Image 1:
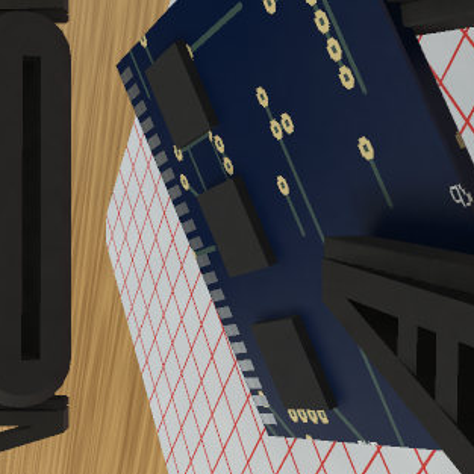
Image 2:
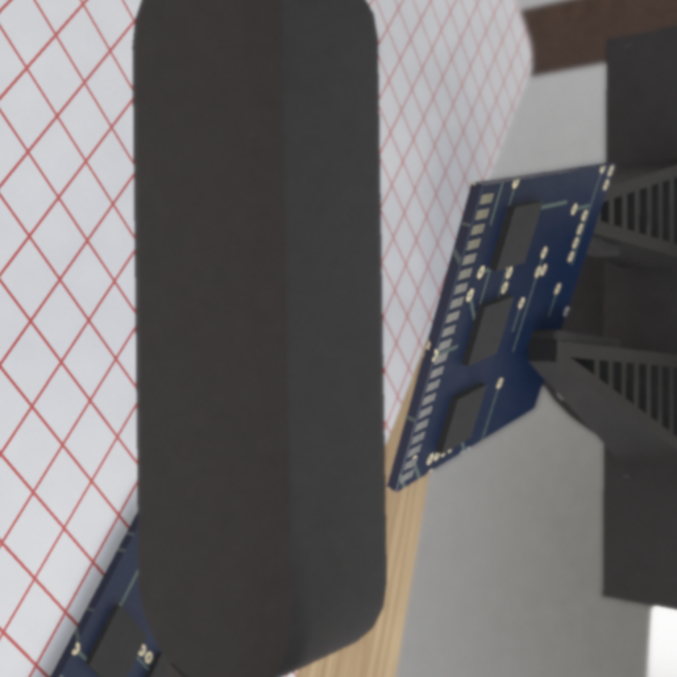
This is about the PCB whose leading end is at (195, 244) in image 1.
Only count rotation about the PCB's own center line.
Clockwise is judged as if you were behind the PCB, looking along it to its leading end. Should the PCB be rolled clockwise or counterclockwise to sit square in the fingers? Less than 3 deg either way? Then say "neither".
Clockwise

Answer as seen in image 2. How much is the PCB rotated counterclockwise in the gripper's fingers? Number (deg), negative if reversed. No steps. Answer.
-20
